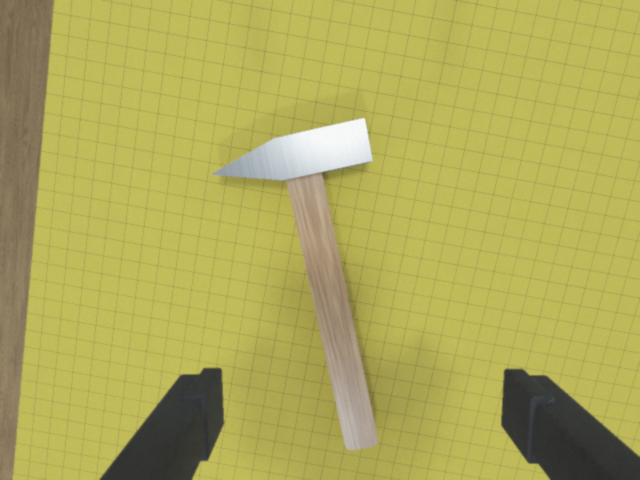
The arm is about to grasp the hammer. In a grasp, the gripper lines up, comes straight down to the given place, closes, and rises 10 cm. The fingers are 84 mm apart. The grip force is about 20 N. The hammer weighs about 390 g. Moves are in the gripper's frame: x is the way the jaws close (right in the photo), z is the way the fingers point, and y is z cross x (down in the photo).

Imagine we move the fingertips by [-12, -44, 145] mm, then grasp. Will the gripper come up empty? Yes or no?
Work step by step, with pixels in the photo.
Open fingertips: [259, 215] and [390, 215]
Their height above the table: 7 mm
Way in: clear.
The fingers overlap it by 11 mm from their tips.
Width at the pads: 27 mm
Once gripped, the pads press on it head-on.
Weight: about 390 g
Center of mass: [308, 174], 26 mm horizontally from the middle of where it's gripped
The pads can hold that.
Answer: No
